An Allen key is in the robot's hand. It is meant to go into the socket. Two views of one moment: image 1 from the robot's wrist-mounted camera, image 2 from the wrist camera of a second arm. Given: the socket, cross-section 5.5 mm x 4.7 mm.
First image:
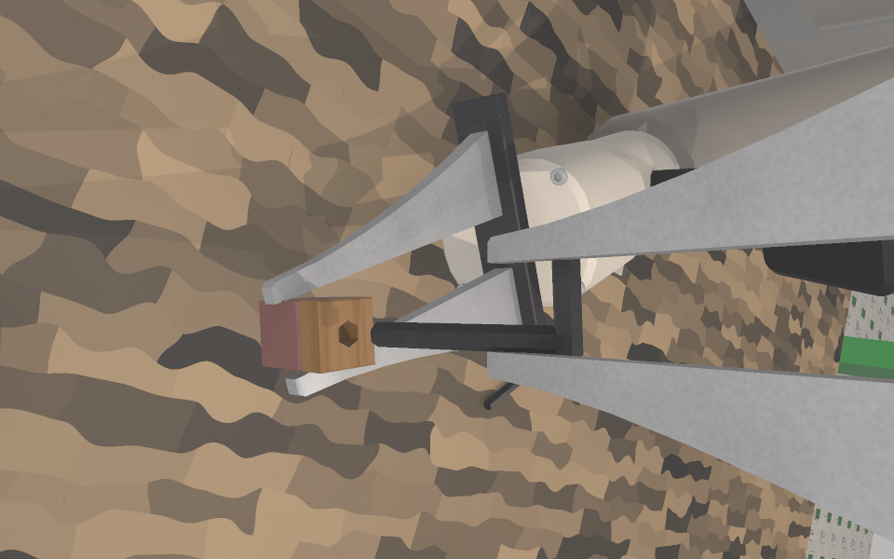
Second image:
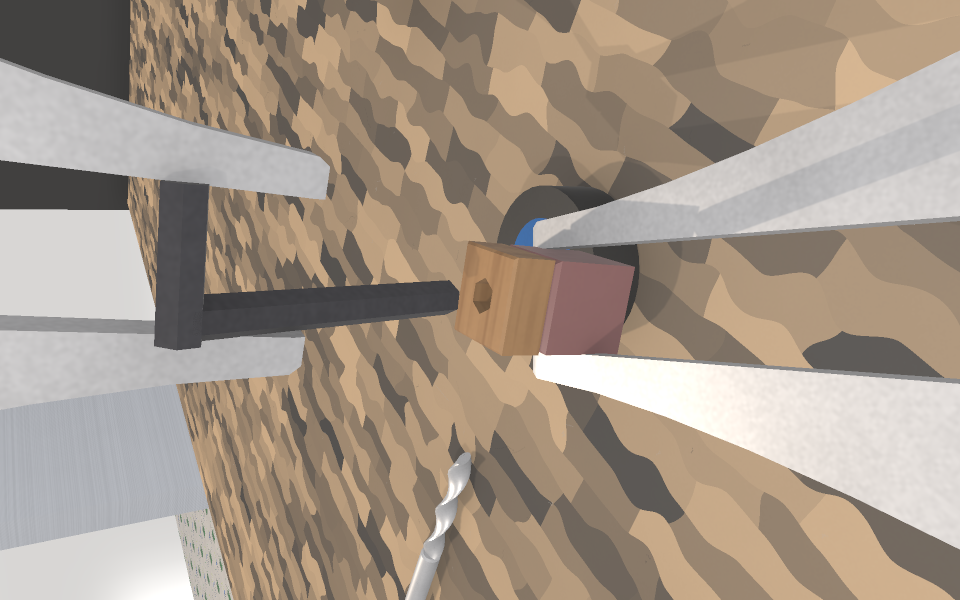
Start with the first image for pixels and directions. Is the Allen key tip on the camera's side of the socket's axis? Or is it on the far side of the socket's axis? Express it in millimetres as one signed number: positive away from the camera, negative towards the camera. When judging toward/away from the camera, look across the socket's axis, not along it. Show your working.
The first image: leading end at [376, 334], socket at [348, 333]
The second image: leading end at [449, 297], socket at [482, 295]
Let g be the gap along the axis, d the offset away from the first image's camera, and s the offset downward in the first image
s ≈ -0.2 mm
In the first image it looks 5.3 mm out along the axis: 0.6 g + 0.8 d = 5.3
In the second image it looks 4.7 mm out along the axis: 0.84 g - 0.51 d + 0.19 s = 4.7
Solving: g = 6.6 mm, d = 1.6 mm
Answer: 1.6
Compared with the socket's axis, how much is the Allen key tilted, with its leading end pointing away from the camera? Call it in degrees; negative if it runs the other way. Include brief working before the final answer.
Leading end at [376, 334]
30 mm back along its center line: [519, 338]
If it were straight, that would be at [492, 340]
The difference has a component of 32.6 px away from the camera
At about 3.84 px/mm, that's 32.6 / 3.84 = 8.5 mm
Its back end leans asin(8.5 / 30) = 16° that way, so its leading end points towards the camera
Answer: -16
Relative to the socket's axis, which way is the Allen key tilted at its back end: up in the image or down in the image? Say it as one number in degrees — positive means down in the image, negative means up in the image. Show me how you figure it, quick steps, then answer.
Leading end at [376, 334]
30 mm back along its center line: [519, 338]
If it were straight, that would be at [492, 340]
The difference has a component of 3.0 px up in the image
At about 5.97 px/mm, that's 3.0 / 5.97 = 0.5 mm
Its back end leans asin(0.5 / 30) = 1° that way, so its leading end points down in the image
Answer: -1
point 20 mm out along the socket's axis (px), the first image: [415, 337]
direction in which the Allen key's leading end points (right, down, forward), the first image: [-0.88, 0.01, 0.48]
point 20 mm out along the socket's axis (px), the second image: [355, 290]
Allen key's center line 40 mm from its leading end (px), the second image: [168, 320]
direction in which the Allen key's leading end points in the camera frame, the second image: [0.66, -0.06, 0.75]
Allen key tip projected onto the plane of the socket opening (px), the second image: [488, 298]
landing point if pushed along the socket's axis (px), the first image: [355, 333]
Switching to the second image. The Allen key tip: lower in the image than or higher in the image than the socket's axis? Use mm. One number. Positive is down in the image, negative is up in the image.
0.4
